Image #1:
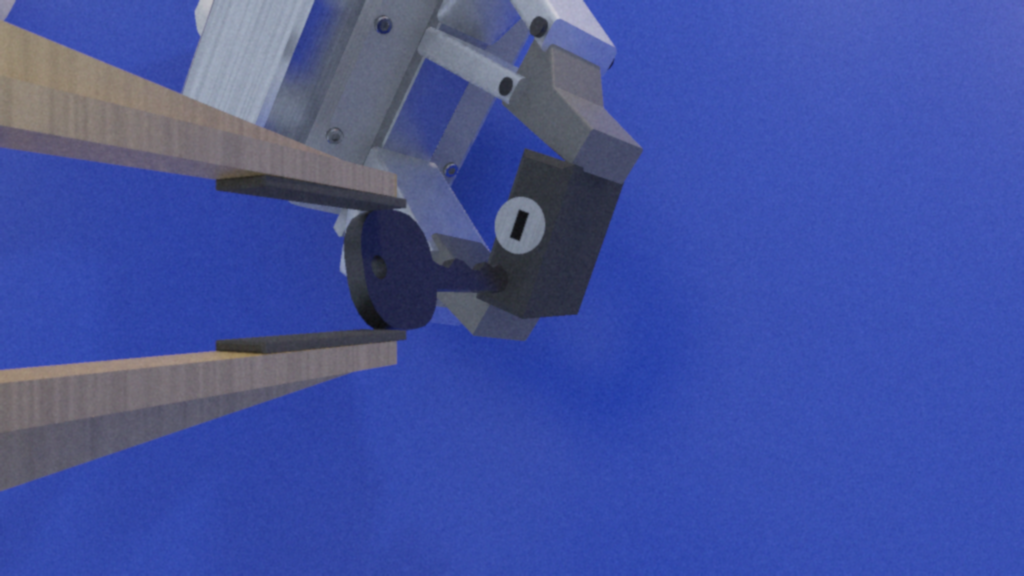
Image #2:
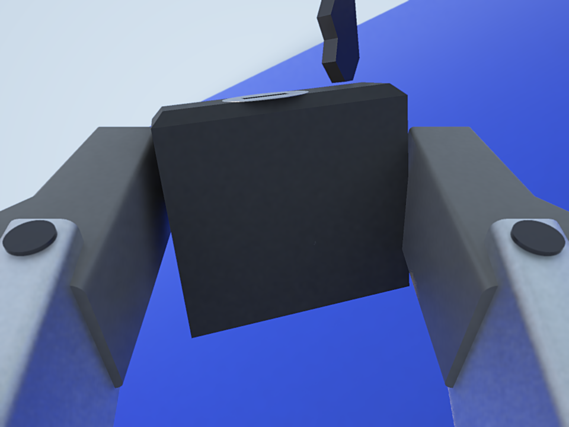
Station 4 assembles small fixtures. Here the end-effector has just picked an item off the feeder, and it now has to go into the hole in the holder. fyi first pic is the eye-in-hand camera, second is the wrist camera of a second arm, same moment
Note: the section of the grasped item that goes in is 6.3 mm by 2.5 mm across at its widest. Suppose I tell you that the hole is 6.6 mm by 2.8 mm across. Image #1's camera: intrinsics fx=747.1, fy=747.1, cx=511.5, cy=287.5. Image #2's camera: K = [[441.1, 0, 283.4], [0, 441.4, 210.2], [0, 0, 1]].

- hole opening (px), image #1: [519, 225]
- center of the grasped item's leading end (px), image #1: [502, 278]
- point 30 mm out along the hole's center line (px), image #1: [442, 213]
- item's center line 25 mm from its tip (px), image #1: [442, 274]
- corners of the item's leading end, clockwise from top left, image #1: [497, 275], [507, 272], [508, 281], [498, 283]
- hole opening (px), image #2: [265, 96]
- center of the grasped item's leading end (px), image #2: [342, 81]
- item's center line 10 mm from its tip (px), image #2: [335, 8]
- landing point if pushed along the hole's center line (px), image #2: [342, 86]
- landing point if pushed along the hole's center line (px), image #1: [504, 278]
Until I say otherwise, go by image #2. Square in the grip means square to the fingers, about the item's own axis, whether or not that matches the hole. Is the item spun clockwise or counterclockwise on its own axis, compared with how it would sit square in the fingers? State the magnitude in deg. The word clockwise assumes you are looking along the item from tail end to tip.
11° counterclockwise
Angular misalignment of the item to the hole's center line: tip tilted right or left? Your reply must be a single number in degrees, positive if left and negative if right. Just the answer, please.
-2
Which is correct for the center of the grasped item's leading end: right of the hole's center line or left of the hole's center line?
right
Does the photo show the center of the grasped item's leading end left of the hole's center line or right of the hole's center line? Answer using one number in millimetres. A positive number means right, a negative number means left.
11.3
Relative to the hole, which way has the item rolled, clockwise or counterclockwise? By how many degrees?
32° counterclockwise
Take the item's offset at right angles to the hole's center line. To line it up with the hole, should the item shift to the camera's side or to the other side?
the camera's side
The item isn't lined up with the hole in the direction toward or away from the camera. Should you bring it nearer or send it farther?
Nearer
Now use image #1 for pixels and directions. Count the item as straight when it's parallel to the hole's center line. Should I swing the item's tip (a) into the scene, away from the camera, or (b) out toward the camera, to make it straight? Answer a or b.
b
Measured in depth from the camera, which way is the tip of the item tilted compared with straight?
Away from the camera
